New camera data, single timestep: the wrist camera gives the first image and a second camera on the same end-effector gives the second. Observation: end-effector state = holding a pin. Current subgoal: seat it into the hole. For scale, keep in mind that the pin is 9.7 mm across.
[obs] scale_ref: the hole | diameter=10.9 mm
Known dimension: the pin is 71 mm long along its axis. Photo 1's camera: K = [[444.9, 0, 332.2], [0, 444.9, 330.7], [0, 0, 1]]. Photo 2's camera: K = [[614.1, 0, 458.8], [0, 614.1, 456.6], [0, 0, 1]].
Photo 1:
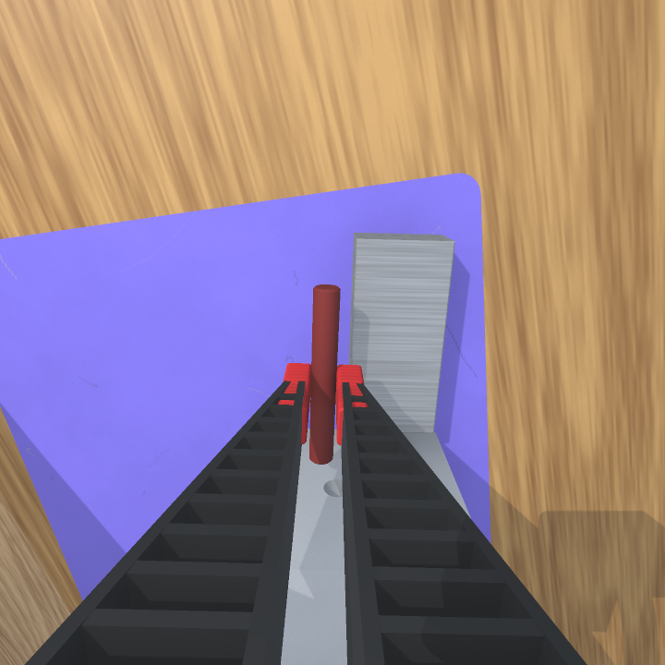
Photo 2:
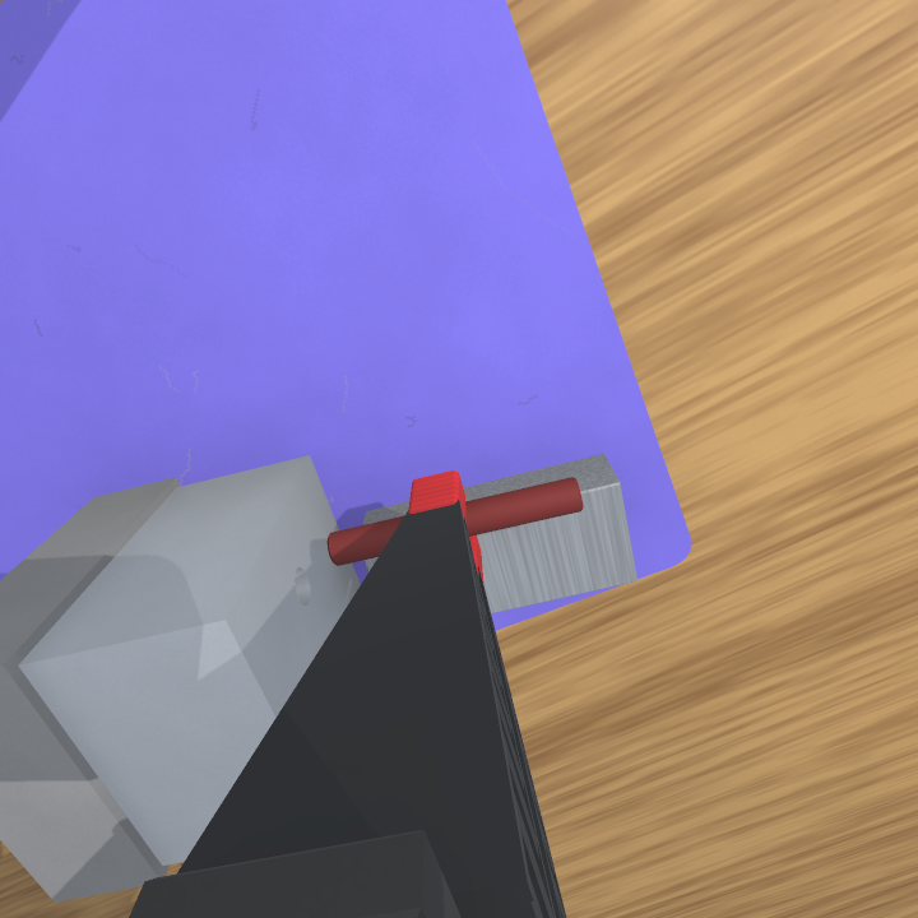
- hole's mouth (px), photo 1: (337, 488)
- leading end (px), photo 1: (321, 458)
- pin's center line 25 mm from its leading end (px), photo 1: (323, 403)
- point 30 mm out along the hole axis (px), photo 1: (340, 422)
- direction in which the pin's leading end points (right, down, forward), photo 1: [-0.04, 0.95, 0.32]
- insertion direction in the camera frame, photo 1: [-0.04, 0.95, 0.32]
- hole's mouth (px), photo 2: (302, 586)
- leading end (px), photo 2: (332, 549)
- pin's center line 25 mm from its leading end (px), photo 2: (417, 530)
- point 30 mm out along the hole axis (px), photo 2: (404, 563)
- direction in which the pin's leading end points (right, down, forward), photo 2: [-0.97, 0.23, 0.09]
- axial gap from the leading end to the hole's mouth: 10 mm
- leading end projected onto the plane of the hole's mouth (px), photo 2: (298, 557)
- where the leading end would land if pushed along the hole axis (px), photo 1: (320, 480)
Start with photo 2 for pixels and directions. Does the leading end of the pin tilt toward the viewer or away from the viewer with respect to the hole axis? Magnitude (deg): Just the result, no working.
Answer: 0°
